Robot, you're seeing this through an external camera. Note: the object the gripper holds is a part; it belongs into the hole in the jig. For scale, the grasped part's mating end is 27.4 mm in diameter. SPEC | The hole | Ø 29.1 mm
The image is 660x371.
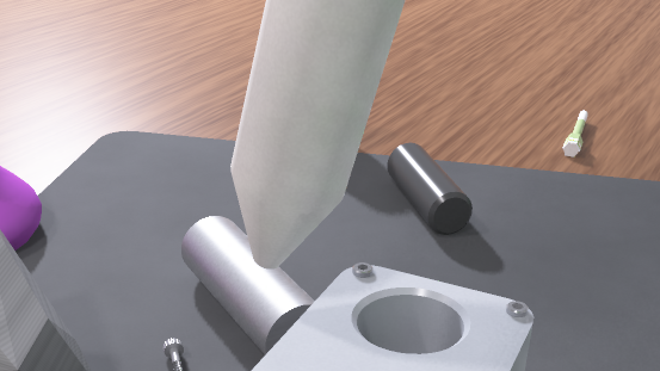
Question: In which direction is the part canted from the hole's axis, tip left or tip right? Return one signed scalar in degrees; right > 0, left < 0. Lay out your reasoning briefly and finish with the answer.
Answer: Tip at (266, 260)
50 mm back along its center line: (314, 81)
If it were straight, that would be at (260, 65)
The difference has a component of 55.3 px right
At about 4.56 px/mm, that's 55.3 / 4.56 = 12.1 mm
Its top leans asin(12.1 / 50) = 14° that way, so its tip points left
Final answer: -14
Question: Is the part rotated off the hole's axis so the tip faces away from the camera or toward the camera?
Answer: away
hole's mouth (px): (411, 318)
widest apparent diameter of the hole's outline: 108 px
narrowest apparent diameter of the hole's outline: 60 px
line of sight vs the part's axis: 55°
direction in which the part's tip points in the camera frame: [-0.30, 0.75, 0.59]
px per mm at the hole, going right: 3.7
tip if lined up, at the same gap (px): (415, 264)
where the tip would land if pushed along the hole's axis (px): (268, 315)
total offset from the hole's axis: 38.0 mm
